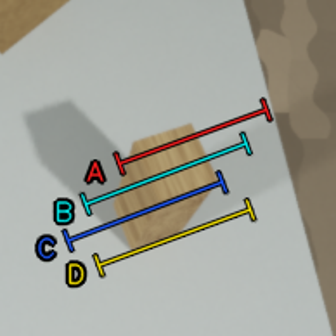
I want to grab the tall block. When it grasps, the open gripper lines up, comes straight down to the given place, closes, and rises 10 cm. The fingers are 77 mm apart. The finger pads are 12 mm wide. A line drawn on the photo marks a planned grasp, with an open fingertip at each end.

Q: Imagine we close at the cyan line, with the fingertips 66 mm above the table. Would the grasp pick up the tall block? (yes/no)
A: yes
